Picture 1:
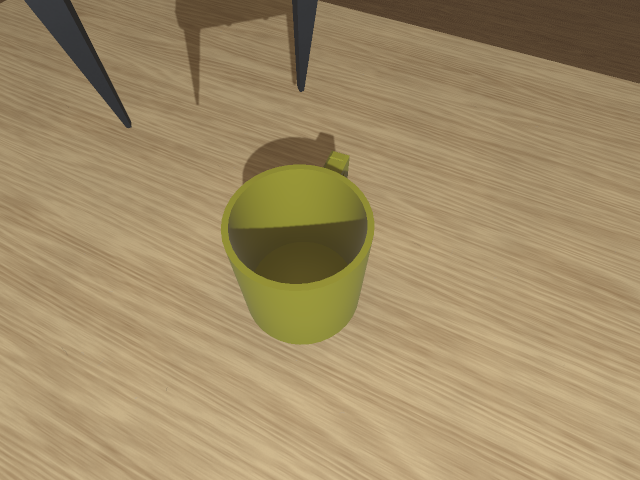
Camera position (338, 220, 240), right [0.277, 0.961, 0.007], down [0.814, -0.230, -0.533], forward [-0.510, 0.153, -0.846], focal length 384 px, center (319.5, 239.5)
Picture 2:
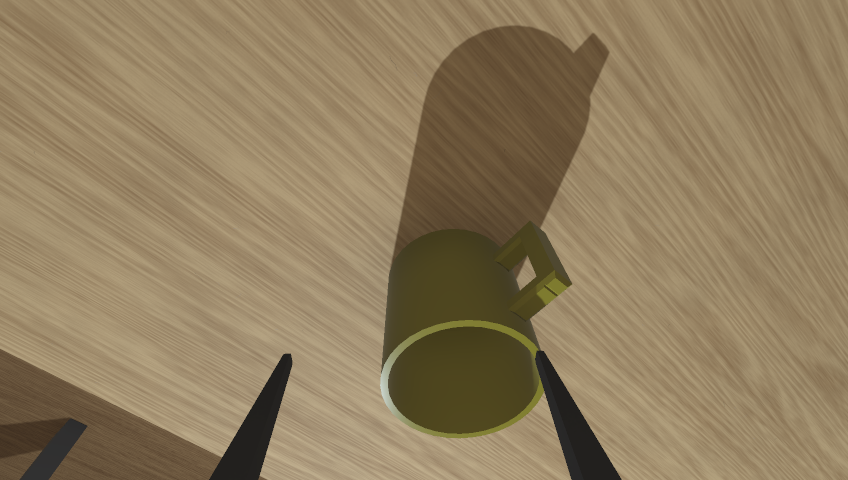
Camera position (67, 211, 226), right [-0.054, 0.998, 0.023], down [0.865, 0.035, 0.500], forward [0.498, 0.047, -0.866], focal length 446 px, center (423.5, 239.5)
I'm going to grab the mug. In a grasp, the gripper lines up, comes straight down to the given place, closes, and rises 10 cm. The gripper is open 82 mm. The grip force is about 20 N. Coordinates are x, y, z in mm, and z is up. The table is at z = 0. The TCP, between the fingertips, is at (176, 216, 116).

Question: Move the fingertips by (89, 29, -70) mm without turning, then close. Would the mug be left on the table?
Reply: Yes

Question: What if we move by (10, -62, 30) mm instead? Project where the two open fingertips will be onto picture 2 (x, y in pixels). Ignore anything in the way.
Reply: (44, 456) and (338, 451)

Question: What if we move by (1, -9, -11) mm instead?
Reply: (272, 336) and (501, 333)

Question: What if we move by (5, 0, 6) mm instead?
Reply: (288, 383) and (537, 380)

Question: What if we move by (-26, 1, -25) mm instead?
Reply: (303, 252) and (534, 251)
